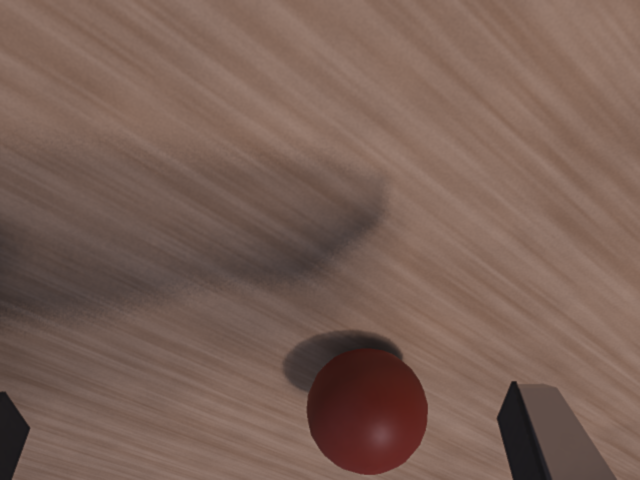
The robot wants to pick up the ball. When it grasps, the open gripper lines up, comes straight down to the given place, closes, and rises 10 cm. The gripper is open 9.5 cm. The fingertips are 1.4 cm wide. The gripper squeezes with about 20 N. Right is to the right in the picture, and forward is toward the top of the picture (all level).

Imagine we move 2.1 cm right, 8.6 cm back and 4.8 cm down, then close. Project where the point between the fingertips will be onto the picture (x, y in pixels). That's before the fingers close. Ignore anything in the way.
(343, 409)

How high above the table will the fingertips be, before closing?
2.1 cm

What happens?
It's held firmly, and lifts cleanly.
